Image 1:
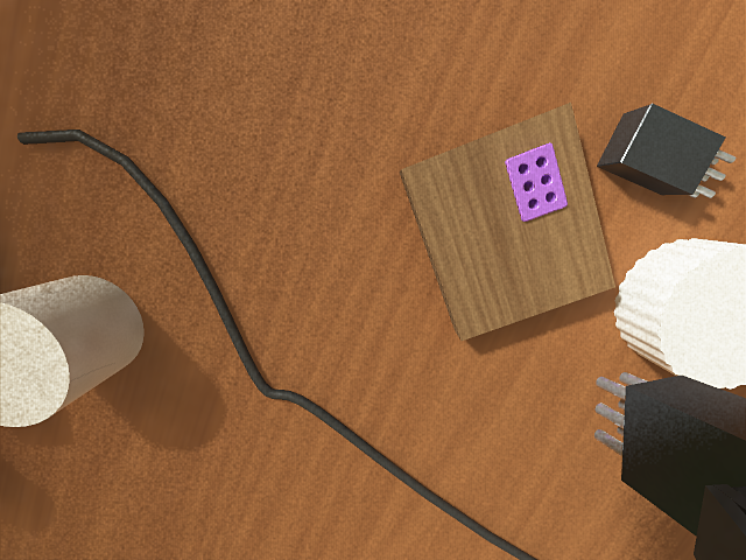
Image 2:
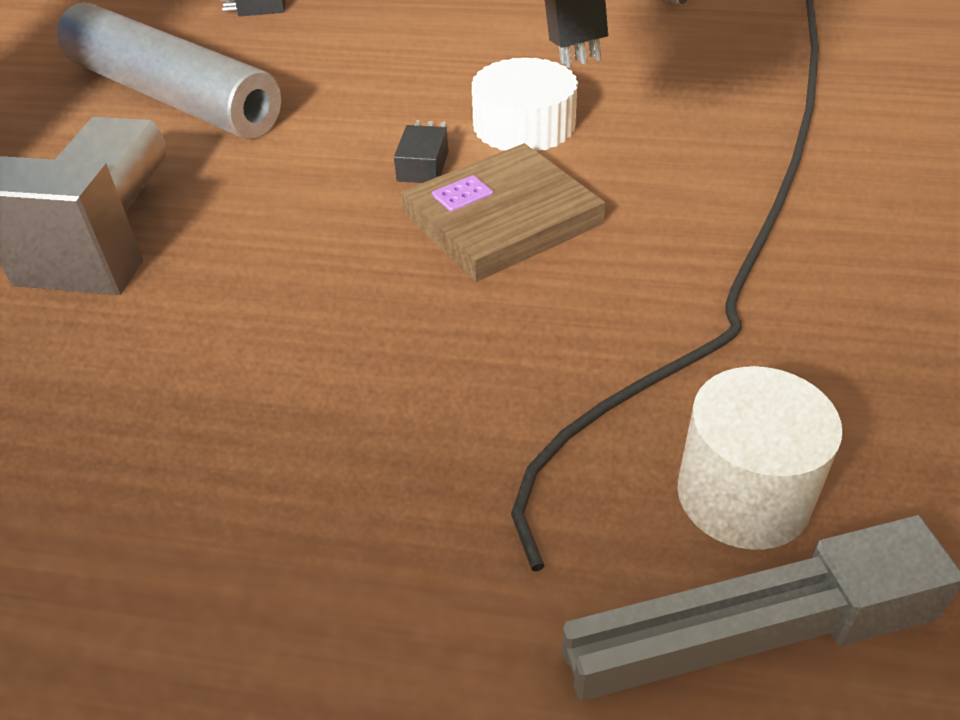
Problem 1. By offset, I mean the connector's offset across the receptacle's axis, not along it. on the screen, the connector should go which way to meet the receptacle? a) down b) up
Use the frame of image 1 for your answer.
b
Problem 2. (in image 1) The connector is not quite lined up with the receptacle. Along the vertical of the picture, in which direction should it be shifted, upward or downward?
Upward
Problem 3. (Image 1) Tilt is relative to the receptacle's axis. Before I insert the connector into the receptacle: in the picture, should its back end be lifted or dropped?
Dropped
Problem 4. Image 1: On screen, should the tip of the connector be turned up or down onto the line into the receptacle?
up
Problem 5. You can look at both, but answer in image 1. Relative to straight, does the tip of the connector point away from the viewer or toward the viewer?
toward
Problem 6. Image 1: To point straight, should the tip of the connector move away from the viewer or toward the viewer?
away
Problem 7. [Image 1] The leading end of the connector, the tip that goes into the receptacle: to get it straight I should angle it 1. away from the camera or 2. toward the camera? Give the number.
1
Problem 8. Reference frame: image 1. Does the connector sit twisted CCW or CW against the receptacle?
It sits twisted 18° CW.
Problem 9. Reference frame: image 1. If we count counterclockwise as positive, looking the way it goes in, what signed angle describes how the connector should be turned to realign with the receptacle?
18°
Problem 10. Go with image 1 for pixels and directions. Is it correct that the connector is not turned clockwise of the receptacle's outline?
No
